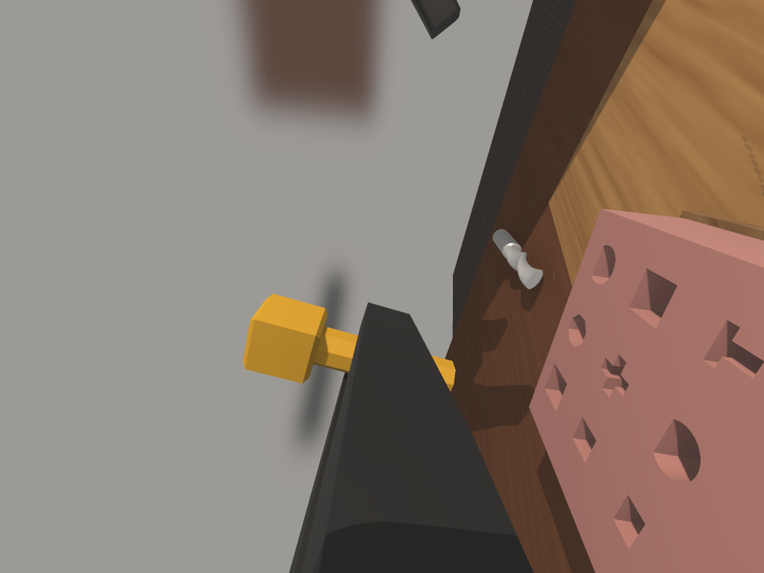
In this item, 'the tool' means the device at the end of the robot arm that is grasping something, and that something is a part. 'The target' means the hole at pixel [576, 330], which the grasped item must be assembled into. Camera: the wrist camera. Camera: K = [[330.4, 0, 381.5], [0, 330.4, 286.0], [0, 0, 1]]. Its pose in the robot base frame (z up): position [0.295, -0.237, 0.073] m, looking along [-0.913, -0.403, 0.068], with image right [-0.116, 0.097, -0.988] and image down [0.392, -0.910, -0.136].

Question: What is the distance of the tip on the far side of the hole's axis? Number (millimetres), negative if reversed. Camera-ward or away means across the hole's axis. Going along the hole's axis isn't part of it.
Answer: -12
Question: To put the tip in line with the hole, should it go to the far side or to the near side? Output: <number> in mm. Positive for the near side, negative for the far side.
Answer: -12
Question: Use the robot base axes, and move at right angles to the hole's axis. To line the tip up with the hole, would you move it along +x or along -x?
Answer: -x
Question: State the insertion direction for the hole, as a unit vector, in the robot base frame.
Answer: [0.00, 0.00, -1.00]
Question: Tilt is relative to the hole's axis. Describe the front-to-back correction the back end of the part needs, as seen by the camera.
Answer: Leaning away from the camera
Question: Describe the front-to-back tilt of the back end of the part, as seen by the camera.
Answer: Leaning toward the camera
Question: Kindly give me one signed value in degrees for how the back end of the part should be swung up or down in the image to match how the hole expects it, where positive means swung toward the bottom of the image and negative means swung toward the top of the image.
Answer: +7°
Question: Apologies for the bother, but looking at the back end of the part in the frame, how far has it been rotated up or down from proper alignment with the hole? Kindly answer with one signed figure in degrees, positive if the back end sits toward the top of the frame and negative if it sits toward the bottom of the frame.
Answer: +7°
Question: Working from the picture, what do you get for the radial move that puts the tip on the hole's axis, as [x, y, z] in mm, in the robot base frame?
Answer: [-19.3, 7.4, 0.0]
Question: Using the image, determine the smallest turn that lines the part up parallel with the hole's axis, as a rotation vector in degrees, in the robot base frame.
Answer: [12, -6, 0]
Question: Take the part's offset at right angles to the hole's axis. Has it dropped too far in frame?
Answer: Yes
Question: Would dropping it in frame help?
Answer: No
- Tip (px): (447,379)
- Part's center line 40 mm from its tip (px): (277,334)
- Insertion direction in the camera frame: [0.99, 0.14, -0.07]
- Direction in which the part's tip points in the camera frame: [0.95, 0.28, 0.12]
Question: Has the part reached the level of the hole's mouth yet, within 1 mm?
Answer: No
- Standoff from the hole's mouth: 35 mm
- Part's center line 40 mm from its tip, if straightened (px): (281,353)
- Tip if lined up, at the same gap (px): (447,312)
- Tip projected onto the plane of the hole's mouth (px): (601,402)
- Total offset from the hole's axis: 21 mm
